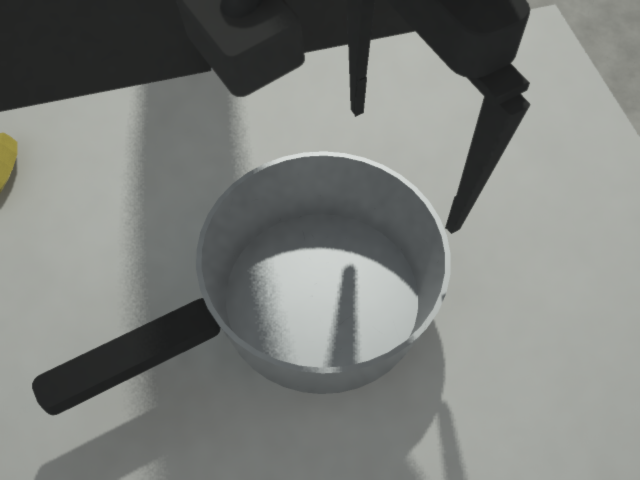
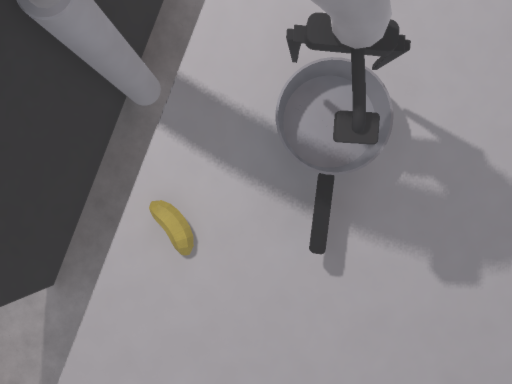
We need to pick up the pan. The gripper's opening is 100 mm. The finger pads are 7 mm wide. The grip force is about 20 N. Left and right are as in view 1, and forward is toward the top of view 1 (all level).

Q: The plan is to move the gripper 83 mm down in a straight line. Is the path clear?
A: No
